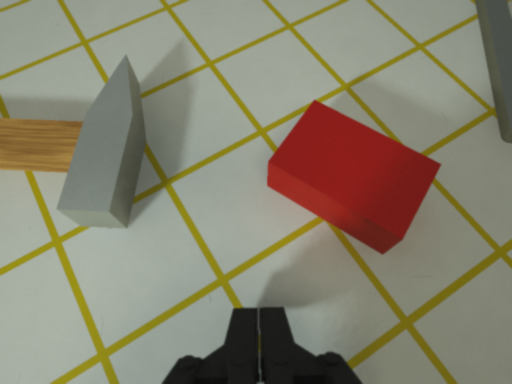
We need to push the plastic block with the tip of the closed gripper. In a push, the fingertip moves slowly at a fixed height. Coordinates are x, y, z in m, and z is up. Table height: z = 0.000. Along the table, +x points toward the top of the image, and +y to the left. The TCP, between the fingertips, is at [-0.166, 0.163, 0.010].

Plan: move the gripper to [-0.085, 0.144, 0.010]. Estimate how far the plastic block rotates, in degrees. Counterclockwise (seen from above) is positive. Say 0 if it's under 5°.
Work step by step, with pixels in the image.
The push goes from [258, 318] to [296, 138].
In the image, it goes mostly up.
The center of mass is at [347, 175].
The push's line passes left of the center of mass.
Pushing up, left of the center of mass, turns it clockwise.
Answer: -43
